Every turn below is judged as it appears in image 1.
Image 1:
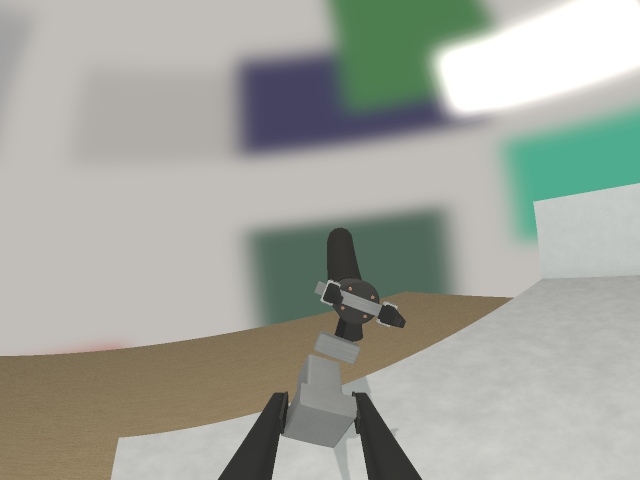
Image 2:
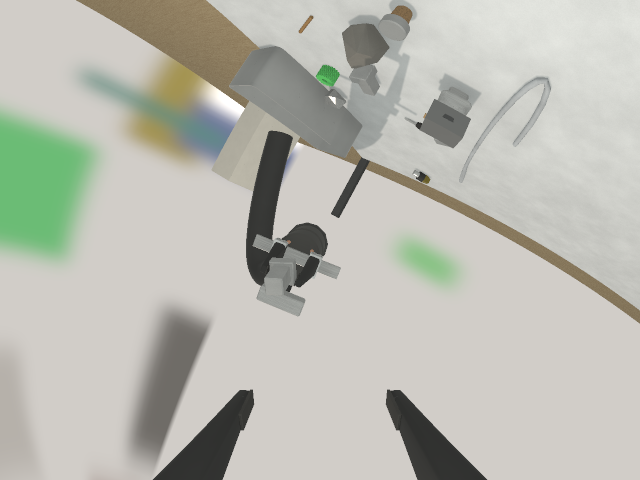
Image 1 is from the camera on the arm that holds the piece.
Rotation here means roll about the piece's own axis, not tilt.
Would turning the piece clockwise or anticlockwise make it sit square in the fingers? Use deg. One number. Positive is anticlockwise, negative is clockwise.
+22
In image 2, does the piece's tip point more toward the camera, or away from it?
toward
